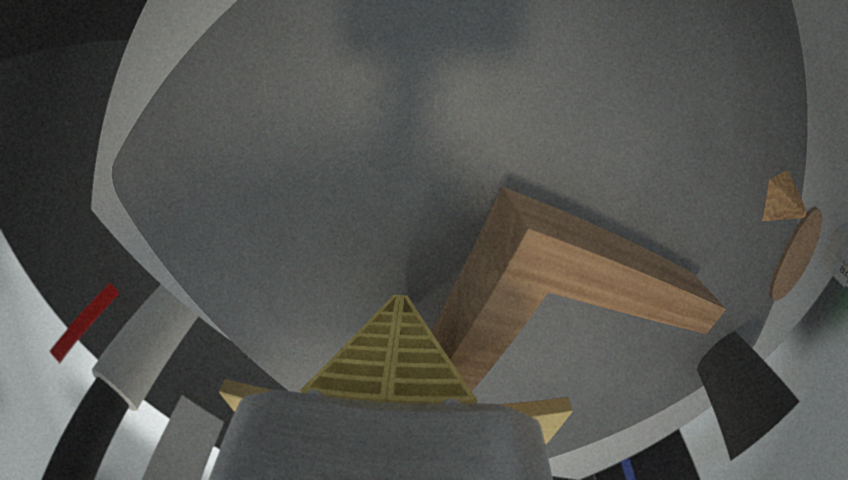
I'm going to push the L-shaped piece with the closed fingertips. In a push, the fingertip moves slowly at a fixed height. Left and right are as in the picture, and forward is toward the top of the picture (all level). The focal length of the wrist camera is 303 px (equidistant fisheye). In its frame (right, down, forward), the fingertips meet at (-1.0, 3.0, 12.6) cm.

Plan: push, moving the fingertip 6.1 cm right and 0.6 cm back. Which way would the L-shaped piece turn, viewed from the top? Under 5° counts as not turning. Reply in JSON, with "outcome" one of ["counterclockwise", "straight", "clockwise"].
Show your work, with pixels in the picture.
The push goes from (400, 310) to (536, 318).
In the picture, it goes mostly right.
The center of mass is at (577, 298). Projected to the push's height, it's at (568, 282).
The push's line passes below the center of mass.
Pushing right, below the center of mass, turns it counterclockwise.
Answer: {"outcome": "counterclockwise"}
